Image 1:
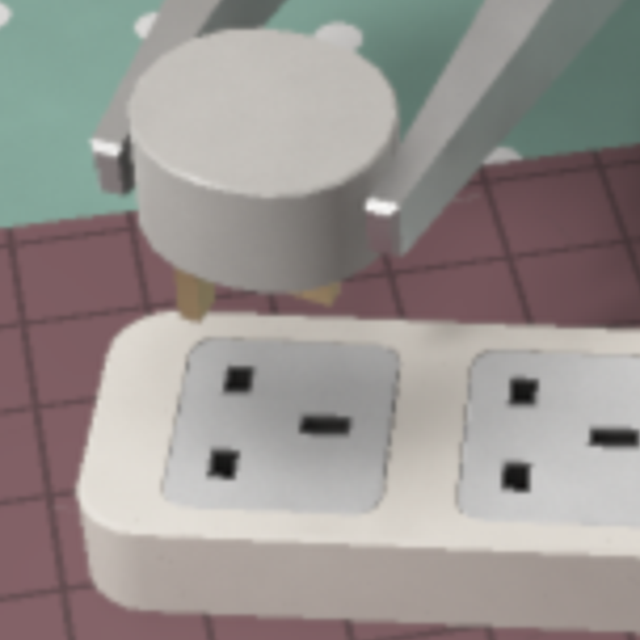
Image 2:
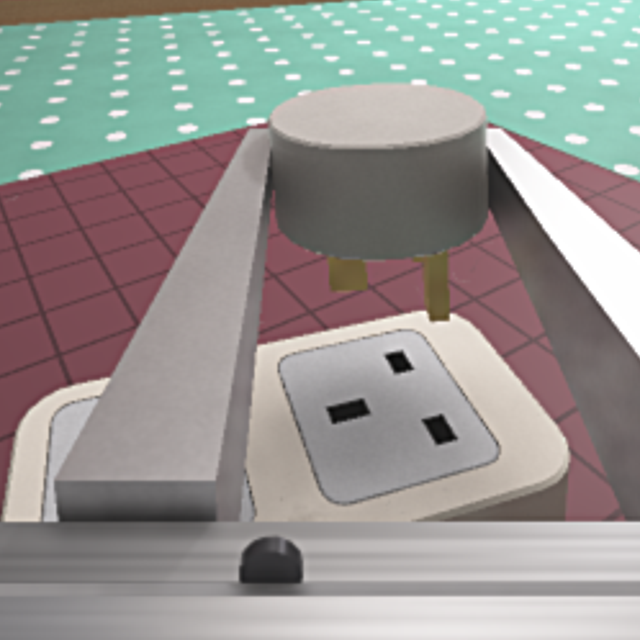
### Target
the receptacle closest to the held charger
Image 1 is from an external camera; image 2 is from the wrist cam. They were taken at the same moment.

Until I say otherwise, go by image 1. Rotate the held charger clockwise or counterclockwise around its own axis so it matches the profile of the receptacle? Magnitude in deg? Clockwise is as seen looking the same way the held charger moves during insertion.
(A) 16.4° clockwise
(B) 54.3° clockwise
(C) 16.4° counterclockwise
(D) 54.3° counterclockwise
C
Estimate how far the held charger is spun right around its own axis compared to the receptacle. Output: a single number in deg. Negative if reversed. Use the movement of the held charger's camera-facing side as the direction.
-16.4
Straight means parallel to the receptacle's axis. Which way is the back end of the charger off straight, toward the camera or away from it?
Toward the camera, by 2.6°.
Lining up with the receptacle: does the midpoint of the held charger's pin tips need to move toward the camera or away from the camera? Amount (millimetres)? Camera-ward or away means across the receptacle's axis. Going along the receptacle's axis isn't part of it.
2.2 mm toward
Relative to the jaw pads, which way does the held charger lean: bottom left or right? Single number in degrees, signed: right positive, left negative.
-3.5
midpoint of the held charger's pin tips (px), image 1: [273, 283]
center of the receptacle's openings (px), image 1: [283, 423]
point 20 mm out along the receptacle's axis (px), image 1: [277, 340]
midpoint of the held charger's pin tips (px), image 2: [383, 285]
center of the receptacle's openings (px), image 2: [379, 403]
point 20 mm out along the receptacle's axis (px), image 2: [379, 325]
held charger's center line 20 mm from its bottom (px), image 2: [379, 198]
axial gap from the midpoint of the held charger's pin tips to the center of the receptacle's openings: 31.3 mm
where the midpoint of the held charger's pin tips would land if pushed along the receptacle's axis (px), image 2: [383, 410]
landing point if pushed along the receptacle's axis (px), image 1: [284, 415]
